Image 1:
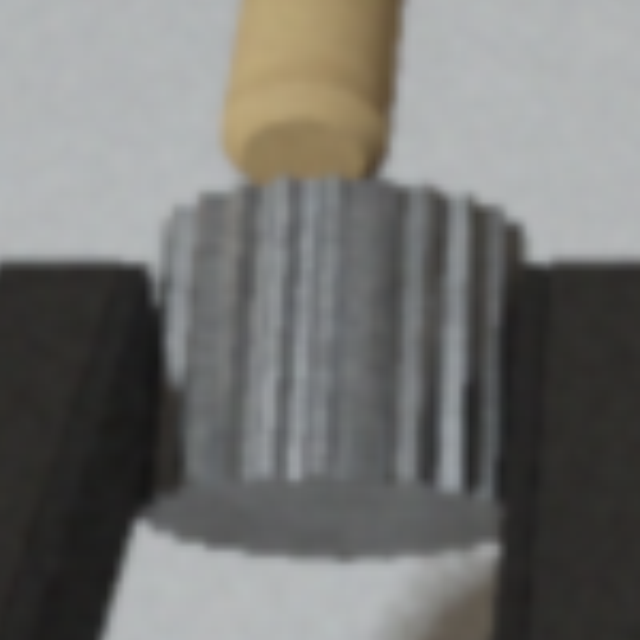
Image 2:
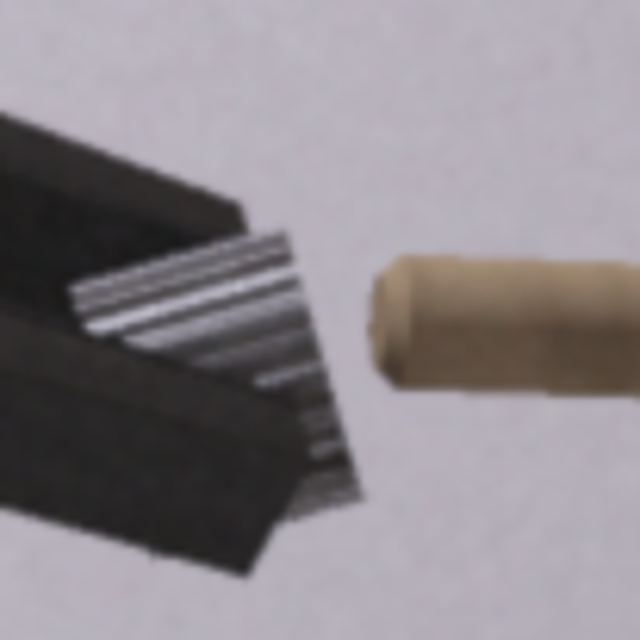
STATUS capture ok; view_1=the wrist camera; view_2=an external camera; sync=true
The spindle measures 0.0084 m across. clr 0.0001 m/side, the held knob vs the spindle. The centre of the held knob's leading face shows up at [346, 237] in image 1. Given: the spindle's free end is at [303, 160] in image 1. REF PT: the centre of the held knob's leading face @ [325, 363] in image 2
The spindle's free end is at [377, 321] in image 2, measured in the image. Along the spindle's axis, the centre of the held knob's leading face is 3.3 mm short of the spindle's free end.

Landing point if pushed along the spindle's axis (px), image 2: [379, 365]
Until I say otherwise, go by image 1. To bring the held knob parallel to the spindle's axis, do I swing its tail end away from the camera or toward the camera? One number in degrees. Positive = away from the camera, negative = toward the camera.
-21
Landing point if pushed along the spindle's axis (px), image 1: [352, 184]
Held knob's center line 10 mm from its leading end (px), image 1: [335, 445]
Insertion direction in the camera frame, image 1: [0.00, -0.66, 0.76]
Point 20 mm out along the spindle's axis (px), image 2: [52, 309]
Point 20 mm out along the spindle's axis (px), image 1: [257, 514]
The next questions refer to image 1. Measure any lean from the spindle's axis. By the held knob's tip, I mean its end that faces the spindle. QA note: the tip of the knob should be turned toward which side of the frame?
Right
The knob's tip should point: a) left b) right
b
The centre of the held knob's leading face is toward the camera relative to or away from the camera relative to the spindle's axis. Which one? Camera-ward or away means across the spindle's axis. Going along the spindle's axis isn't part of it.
Away
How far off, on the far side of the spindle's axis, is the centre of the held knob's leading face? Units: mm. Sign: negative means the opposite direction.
1
